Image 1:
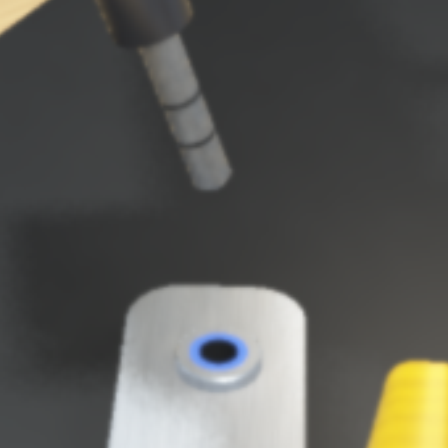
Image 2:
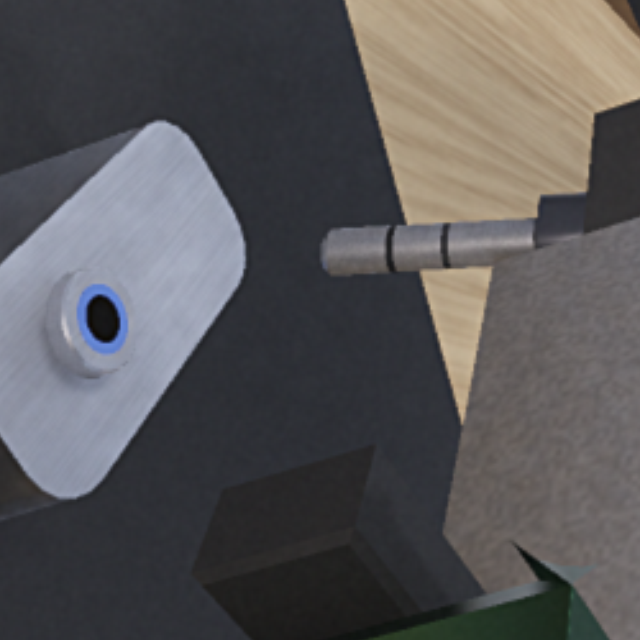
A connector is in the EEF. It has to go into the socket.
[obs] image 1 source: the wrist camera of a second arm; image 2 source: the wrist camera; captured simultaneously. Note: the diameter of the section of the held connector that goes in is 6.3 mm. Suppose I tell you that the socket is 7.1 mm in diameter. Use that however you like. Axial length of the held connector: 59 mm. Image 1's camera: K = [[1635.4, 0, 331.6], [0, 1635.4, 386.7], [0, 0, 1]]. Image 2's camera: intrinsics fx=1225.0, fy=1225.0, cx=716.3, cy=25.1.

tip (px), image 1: (213, 181)
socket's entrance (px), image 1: (218, 351)
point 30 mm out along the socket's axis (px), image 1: (218, 209)
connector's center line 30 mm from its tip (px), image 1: (151, 23)
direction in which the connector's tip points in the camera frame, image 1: [0.26, 0.70, 0.67]
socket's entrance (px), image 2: (102, 318)
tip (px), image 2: (326, 252)
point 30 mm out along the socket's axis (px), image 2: (290, 258)
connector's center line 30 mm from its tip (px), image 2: (543, 240)
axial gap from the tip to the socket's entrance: 35.3 mm
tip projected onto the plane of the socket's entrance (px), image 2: (104, 324)
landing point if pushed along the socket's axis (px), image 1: (214, 350)

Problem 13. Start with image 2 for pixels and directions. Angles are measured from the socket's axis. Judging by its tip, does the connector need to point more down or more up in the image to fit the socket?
down

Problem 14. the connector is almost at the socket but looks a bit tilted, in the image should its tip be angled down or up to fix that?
its tip should be angled down.

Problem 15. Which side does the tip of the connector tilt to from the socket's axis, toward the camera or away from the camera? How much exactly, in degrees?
toward, 9.9°

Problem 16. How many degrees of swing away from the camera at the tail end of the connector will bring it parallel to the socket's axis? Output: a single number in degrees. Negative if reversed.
-9.9

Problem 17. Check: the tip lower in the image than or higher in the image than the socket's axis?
lower

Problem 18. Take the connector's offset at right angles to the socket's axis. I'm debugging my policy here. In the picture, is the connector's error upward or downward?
Downward

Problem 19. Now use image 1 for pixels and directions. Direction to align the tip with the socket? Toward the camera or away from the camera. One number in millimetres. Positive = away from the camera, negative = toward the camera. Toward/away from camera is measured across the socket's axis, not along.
-0.3

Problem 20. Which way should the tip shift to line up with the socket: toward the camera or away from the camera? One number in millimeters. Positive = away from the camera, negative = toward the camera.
-0.3

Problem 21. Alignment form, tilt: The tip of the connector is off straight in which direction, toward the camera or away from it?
The tip is off straight by 2.1° away from the camera.
